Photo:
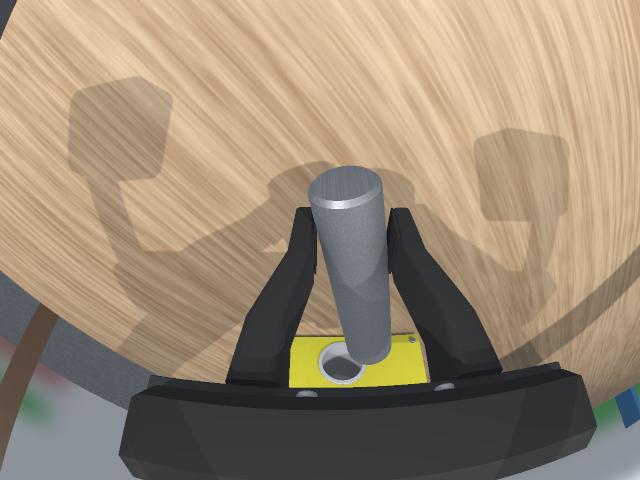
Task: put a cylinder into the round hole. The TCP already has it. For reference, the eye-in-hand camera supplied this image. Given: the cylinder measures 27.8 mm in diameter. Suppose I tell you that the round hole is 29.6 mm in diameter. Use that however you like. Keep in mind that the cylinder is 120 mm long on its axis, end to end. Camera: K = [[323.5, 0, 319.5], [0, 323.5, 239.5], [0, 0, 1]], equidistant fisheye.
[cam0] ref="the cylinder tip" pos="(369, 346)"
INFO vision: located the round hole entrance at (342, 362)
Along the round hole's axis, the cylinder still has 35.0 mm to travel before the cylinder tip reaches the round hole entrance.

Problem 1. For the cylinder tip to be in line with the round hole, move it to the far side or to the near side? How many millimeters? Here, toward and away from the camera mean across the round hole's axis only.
far side, 3.6 mm

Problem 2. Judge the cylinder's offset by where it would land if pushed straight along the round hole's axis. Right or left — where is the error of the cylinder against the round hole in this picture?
Right

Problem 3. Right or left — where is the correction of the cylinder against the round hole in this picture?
Left

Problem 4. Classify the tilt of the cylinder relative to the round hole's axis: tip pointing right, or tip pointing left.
right

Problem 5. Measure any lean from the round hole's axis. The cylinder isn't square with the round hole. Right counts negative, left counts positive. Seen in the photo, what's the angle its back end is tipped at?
11°

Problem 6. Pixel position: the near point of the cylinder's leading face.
(366, 363)

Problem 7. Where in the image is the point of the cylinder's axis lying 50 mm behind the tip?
(362, 299)

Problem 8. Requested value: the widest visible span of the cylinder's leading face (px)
38 px

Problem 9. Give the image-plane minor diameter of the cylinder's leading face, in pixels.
32 px

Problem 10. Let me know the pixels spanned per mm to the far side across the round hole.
1.2

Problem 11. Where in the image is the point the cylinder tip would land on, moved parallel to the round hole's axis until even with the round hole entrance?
(363, 370)

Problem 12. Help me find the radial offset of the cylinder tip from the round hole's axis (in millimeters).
16.5 mm
